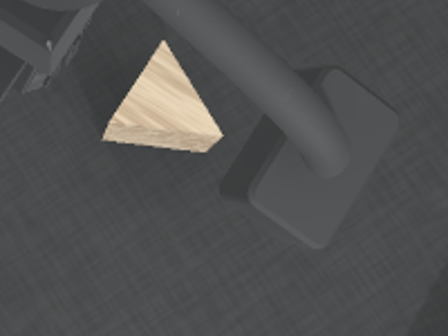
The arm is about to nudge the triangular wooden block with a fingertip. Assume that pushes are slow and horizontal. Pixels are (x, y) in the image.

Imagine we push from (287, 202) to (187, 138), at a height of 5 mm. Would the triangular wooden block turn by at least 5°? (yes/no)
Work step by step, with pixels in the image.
In the image, it goes mostly left.
The center of mass is at (158, 109). Projected to the push's height, it's at (153, 116).
The push's line passes through the center of mass.
Pushing left, through the center of mass, slides it with almost no turn.
Answer: no
